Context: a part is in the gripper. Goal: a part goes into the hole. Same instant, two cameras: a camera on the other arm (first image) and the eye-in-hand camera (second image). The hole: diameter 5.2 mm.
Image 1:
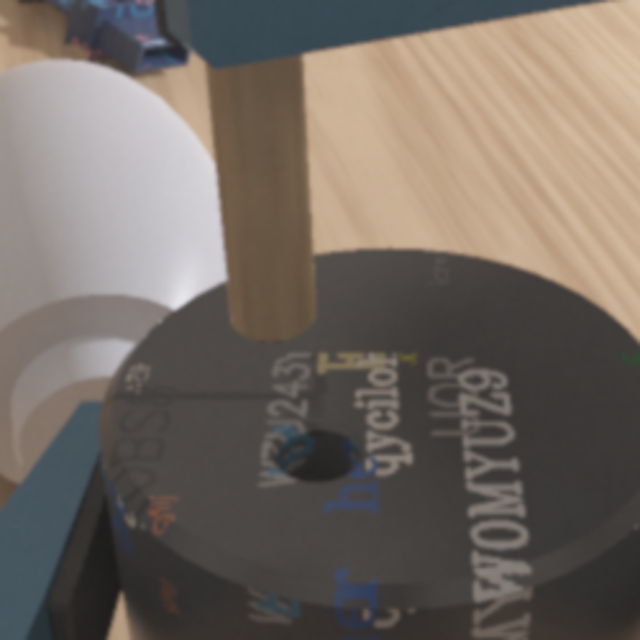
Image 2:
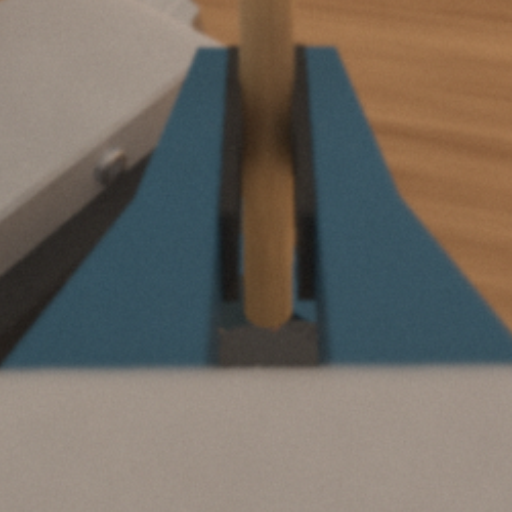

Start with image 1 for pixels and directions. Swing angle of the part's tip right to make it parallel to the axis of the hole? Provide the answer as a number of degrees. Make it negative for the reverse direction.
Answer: -1
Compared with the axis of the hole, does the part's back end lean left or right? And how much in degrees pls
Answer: 1° left
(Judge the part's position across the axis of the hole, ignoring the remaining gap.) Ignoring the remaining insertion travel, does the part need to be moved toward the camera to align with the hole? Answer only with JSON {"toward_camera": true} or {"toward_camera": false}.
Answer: {"toward_camera": false}
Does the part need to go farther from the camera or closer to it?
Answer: Farther from the camera, by 1.4 mm.
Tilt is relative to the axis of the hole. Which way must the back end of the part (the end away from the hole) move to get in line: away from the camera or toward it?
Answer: Away from the camera
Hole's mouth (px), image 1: [318, 450]
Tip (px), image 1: [274, 322]
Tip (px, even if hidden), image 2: [268, 312]
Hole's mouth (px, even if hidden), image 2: [265, 403]
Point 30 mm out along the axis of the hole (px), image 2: [279, 188]
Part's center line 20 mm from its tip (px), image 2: [267, 158]
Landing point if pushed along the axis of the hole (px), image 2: [263, 381]
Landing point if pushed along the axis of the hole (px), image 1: [282, 467]
